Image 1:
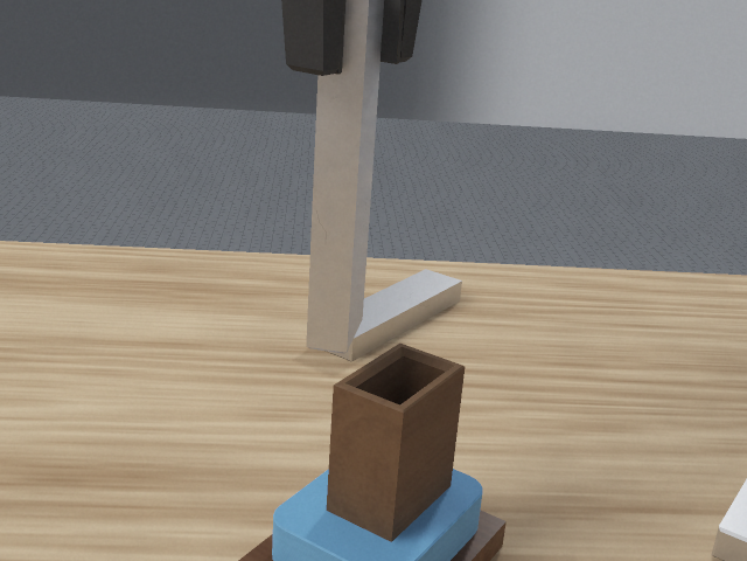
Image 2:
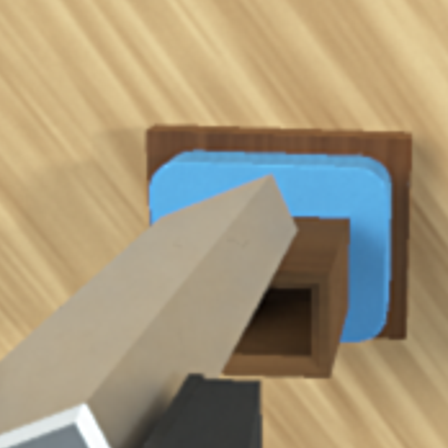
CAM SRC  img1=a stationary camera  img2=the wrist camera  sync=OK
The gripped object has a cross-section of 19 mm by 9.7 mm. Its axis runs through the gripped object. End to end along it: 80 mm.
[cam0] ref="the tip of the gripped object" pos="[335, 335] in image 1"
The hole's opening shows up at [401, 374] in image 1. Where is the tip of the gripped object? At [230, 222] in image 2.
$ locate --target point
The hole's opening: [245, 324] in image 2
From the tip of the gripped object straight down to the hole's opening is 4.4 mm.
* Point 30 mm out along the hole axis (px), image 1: [412, 254]
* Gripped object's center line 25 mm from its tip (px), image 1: [340, 238]
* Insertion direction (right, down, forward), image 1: [-0.07, 0.92, 0.38]
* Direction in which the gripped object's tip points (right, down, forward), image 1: [-0.07, 0.92, 0.38]
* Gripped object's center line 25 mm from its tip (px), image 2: [188, 272]
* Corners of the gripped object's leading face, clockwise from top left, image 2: [168, 218], [270, 178], [291, 225], [190, 264]
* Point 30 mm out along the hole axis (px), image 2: [200, 406]
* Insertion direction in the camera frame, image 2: [0.01, -0.26, 0.97]
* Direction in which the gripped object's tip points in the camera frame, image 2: [0.01, -0.26, 0.97]
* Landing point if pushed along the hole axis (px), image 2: [235, 215]
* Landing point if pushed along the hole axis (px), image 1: [334, 351]

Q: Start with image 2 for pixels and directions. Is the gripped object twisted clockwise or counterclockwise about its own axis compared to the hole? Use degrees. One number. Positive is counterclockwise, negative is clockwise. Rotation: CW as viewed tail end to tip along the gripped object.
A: 23

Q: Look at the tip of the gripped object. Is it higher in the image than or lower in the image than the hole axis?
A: Higher

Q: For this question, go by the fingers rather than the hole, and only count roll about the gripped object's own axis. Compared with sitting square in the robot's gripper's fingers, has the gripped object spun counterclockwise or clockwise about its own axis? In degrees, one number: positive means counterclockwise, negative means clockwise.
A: 23

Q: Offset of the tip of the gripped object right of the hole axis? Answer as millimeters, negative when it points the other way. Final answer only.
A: -0.5

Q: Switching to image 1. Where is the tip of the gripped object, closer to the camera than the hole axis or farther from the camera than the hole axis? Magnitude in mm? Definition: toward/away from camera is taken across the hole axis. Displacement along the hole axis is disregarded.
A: 9.0 mm farther

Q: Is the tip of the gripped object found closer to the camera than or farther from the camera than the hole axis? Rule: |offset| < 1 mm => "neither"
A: Farther
